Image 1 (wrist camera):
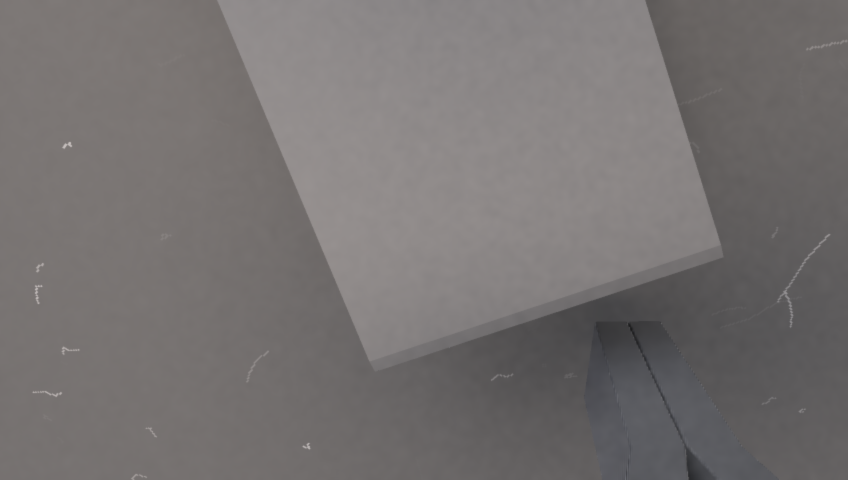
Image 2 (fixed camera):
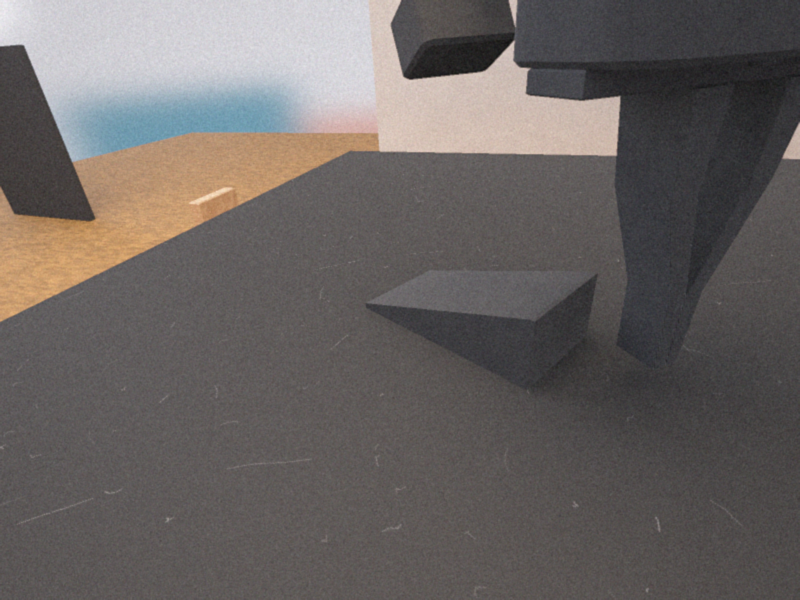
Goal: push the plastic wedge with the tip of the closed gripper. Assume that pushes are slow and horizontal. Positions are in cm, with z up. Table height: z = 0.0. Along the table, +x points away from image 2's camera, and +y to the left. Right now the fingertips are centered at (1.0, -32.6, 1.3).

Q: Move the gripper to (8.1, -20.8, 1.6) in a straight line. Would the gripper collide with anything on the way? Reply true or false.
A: true
